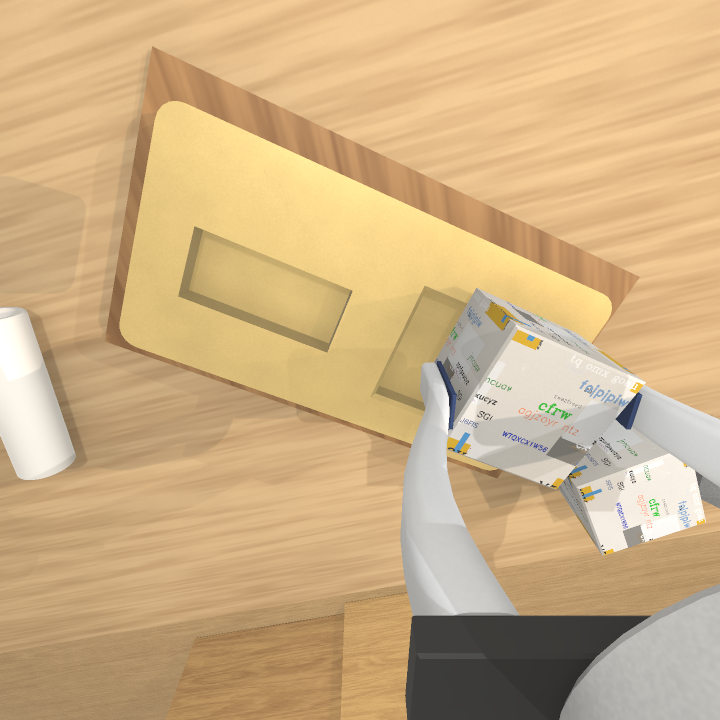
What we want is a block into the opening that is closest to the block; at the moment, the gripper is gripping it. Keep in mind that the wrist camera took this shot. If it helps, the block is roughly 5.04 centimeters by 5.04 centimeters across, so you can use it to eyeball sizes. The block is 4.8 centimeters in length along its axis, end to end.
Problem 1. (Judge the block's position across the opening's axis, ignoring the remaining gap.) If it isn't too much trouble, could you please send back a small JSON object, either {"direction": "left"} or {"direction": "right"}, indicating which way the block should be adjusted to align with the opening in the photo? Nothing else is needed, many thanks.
{"direction": "left"}

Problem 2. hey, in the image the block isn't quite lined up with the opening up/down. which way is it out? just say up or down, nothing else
up

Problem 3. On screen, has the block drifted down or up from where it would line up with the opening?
Up

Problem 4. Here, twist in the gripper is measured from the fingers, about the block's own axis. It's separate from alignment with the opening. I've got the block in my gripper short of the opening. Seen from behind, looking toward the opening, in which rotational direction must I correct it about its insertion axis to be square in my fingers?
Counter-clockwise

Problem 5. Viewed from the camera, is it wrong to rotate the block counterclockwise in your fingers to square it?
No

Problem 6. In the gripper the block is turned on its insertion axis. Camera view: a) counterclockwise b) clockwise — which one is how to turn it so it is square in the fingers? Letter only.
a
